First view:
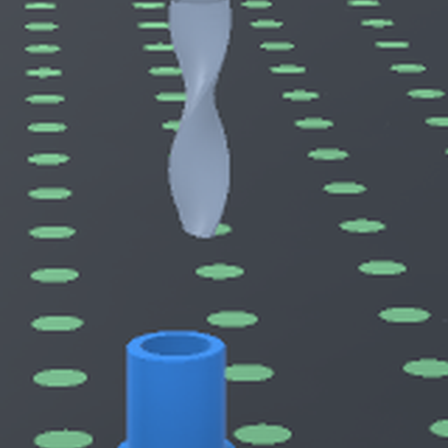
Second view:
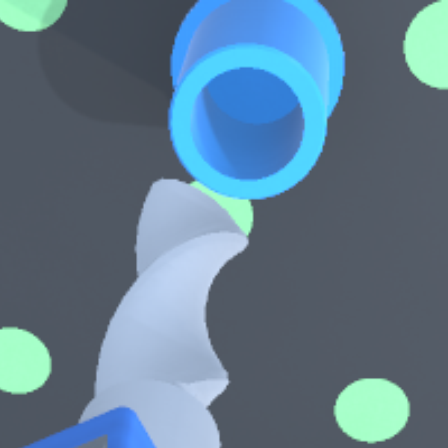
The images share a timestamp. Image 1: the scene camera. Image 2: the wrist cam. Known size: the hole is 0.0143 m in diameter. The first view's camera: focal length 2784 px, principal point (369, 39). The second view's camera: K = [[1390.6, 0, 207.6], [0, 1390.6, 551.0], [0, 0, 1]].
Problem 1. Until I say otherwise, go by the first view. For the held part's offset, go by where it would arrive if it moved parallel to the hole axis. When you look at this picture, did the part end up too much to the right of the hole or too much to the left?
right
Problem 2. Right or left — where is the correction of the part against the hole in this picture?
Left
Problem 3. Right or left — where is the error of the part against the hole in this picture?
Right
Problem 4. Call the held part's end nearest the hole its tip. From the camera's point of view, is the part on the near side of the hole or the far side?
The near side.
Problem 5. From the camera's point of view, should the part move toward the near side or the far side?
Toward the far side.
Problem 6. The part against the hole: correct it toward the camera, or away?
away
